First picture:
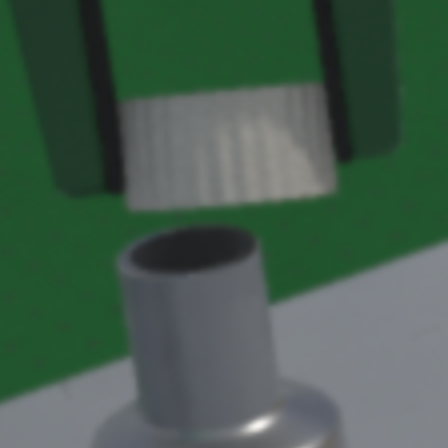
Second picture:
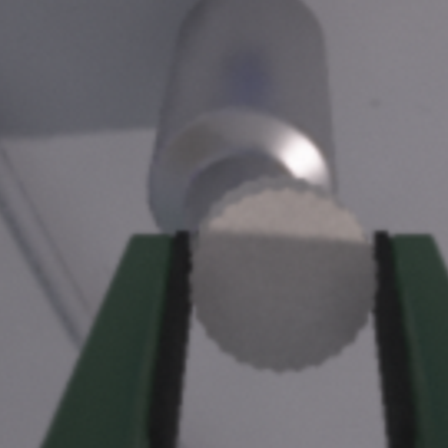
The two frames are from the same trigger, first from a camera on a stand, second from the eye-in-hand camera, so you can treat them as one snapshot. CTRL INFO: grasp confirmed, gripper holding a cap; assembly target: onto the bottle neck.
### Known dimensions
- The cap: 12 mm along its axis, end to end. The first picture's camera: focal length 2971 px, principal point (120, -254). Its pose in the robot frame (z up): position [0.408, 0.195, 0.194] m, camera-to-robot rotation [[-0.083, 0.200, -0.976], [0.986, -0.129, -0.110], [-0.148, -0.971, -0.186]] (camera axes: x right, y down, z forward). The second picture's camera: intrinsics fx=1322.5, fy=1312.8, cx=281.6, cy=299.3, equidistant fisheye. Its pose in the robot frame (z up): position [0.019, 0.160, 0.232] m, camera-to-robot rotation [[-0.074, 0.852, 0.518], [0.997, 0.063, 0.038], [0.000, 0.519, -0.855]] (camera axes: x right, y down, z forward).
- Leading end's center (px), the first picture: (232, 200)
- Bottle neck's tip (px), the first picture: (187, 249)
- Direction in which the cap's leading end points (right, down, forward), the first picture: [0.09, 0.99, -0.13]
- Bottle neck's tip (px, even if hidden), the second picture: (237, 264)
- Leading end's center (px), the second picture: (279, 262)
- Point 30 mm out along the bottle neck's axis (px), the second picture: (230, 396)
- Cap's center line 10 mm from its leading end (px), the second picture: (283, 278)
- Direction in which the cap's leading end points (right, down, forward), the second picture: [-0.05, -0.23, 0.97]
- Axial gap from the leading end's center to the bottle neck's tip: 4 mm
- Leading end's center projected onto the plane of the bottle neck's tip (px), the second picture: (279, 247)
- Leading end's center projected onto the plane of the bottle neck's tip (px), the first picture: (237, 234)

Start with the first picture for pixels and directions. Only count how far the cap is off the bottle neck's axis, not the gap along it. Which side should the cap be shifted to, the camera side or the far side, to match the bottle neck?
The camera side, 2 mm.

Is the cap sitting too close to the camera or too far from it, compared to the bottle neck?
Too far

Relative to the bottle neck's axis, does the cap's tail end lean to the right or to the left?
Right

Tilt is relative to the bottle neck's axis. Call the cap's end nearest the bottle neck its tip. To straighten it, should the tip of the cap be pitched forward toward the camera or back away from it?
The tip should be pitched back away from the camera.

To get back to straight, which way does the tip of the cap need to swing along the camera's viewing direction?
Away from the camera

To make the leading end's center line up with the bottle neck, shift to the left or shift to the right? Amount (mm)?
Left, 6 mm
